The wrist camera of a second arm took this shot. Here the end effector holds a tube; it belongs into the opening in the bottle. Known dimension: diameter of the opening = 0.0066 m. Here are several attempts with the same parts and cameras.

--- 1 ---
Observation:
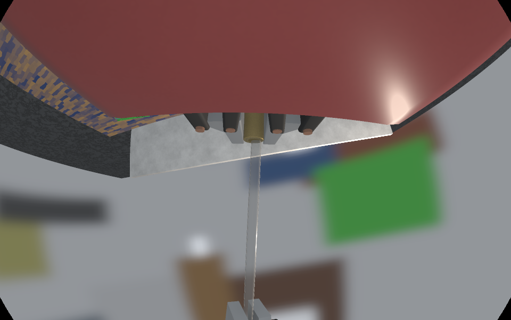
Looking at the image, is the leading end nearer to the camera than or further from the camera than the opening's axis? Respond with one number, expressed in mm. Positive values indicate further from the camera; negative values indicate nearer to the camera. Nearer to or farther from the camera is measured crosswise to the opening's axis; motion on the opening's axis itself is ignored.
1.3
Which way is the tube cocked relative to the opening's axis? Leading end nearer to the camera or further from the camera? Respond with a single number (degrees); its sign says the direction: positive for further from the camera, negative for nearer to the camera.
0
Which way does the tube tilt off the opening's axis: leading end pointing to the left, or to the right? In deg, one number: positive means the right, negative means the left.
1
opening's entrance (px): (253, 140)
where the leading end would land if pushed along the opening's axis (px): (256, 141)
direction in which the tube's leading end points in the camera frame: [0.05, -0.98, 0.21]

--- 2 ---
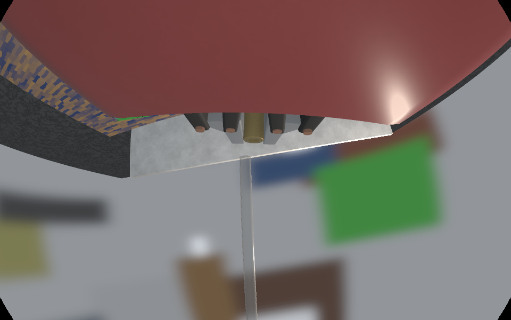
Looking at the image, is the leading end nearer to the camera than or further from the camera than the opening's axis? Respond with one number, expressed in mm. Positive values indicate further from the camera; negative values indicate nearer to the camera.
-6.2
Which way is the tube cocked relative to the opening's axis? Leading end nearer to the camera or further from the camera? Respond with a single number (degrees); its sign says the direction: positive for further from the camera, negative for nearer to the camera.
5
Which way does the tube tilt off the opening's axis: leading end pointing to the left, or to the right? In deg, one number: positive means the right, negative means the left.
-3
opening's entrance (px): (253, 140)
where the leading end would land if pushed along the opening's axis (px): (245, 136)
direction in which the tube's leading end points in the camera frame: [-0.04, -0.96, 0.28]

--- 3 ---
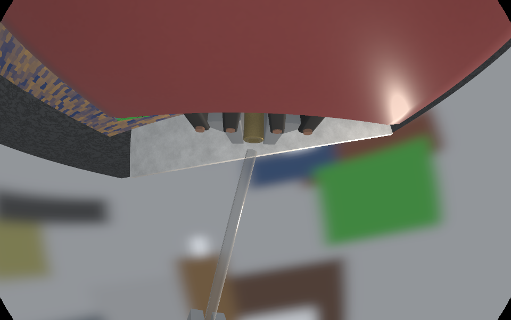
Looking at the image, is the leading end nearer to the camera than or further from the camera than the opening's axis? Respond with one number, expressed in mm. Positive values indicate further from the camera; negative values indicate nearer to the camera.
-1.6
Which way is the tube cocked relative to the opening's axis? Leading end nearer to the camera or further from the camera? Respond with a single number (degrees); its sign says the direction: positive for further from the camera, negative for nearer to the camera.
5
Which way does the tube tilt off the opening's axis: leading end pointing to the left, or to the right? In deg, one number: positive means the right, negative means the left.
12
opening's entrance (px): (253, 140)
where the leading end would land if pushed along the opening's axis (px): (252, 139)
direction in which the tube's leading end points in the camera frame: [0.23, -0.93, 0.29]

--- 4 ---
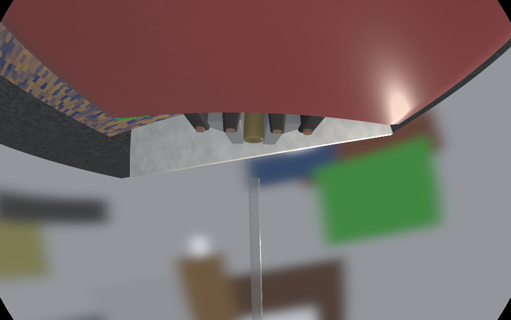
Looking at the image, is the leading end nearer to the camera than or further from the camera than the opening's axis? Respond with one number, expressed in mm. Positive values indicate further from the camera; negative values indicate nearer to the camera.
-2.5
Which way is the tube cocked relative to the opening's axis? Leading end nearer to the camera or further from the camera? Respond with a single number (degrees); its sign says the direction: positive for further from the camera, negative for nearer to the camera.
0
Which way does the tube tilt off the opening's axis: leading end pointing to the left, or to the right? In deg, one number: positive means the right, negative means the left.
-3
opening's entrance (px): (253, 140)
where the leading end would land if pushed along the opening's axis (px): (254, 139)
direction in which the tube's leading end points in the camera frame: [-0.02, -0.98, 0.21]

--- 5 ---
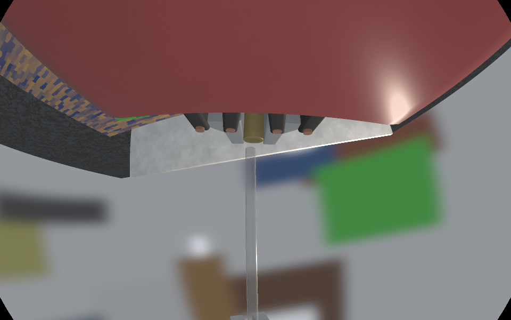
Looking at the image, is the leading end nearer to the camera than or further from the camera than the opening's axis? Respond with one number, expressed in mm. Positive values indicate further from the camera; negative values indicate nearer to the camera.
1.7
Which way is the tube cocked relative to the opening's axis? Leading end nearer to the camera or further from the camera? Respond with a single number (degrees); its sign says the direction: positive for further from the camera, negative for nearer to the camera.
8
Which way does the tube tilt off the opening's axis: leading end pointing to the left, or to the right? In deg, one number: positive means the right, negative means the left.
-2
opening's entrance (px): (253, 140)
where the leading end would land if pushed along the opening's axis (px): (250, 141)
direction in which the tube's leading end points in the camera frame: [-0.01, -0.94, 0.33]

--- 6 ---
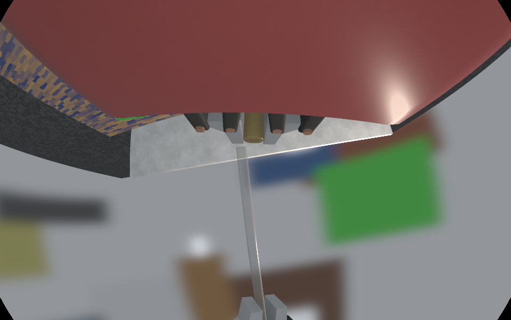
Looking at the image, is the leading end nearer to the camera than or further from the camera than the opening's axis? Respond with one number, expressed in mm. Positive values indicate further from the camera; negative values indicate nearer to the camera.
1.0
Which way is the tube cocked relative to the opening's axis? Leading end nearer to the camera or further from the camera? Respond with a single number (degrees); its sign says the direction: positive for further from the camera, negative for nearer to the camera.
-6
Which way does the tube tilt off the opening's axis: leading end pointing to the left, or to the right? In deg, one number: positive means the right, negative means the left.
-8
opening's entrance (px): (253, 140)
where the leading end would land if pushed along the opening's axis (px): (241, 140)
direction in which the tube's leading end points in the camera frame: [-0.11, -0.99, 0.10]

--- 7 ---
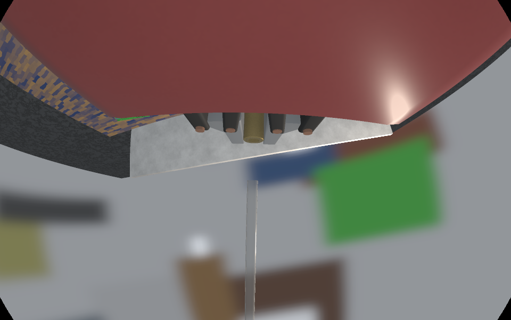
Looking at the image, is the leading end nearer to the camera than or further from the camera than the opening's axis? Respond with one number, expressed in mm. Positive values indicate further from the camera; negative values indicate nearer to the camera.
0.0
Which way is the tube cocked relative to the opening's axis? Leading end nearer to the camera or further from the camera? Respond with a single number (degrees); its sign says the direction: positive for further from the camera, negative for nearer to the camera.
0
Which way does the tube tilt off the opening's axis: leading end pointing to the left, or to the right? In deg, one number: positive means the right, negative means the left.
0
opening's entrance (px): (253, 140)
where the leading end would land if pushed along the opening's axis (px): (253, 140)
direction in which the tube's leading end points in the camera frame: [0.02, -0.98, 0.21]

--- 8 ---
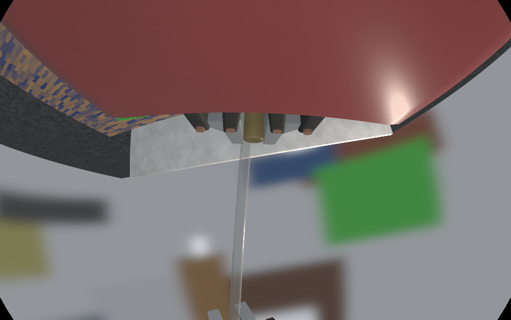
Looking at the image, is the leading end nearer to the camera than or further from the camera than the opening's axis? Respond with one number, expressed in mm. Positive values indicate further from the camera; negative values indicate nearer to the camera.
-1.3
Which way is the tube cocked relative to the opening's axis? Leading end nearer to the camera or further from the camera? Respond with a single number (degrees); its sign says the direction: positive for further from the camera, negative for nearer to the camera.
1
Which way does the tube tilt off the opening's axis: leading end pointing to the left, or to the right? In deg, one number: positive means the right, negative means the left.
3
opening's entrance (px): (253, 140)
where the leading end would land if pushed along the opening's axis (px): (246, 139)
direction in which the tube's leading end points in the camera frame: [0.07, -0.97, 0.22]
